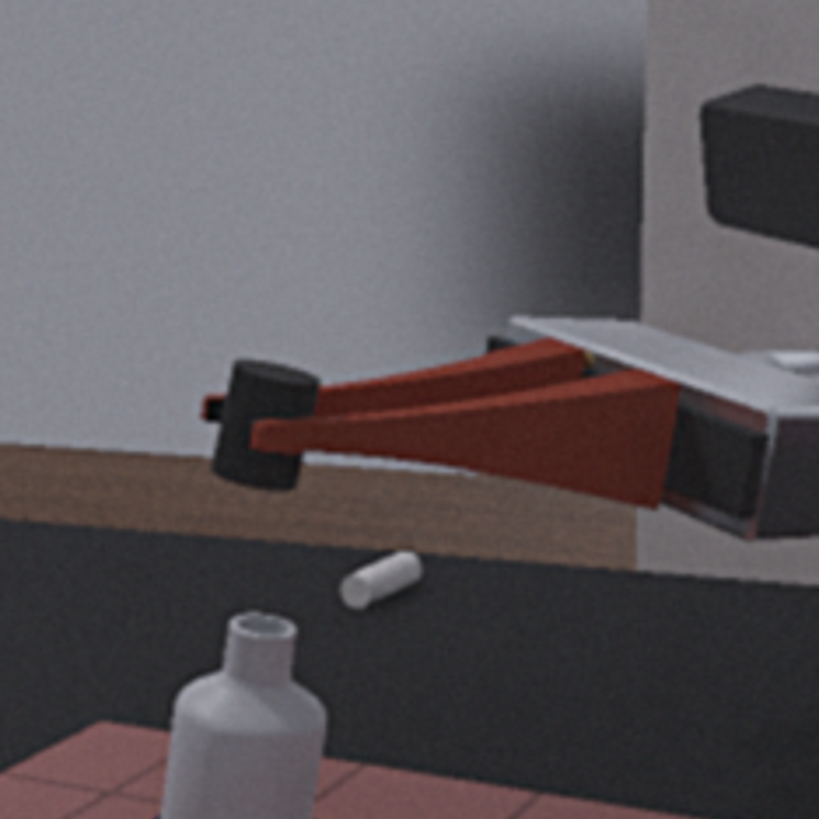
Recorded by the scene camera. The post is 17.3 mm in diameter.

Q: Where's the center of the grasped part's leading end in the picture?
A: (253, 478)

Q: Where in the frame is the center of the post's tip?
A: (263, 625)

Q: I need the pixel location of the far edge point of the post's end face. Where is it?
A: (264, 615)

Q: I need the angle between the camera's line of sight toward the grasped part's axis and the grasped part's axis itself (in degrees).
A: 76 deg

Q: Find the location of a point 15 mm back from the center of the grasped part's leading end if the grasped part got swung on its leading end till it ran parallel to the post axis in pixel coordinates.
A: (261, 420)

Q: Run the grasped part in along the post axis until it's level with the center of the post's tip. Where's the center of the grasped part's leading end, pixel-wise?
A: (232, 633)

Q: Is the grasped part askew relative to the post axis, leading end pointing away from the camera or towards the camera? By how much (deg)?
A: Towards, 1 deg

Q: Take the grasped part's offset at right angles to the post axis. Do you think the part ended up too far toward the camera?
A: Yes
